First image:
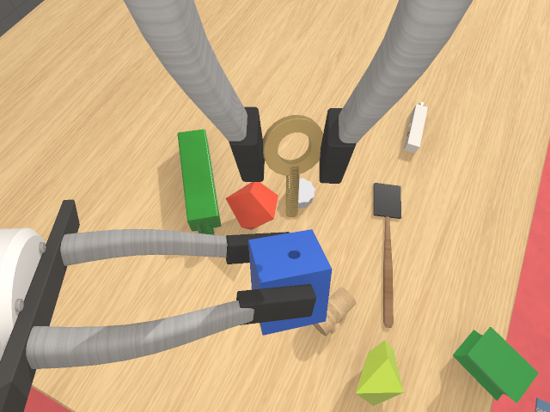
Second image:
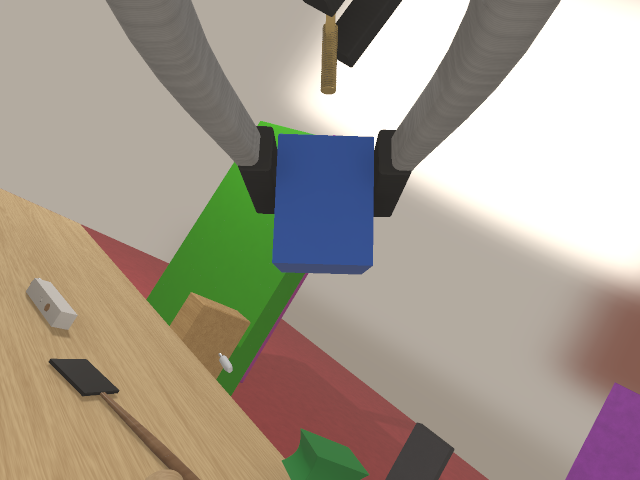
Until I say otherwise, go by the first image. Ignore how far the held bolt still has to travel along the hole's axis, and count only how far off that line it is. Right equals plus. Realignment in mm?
1.6 mm

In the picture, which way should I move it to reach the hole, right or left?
right

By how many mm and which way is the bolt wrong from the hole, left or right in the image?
1.6 mm left
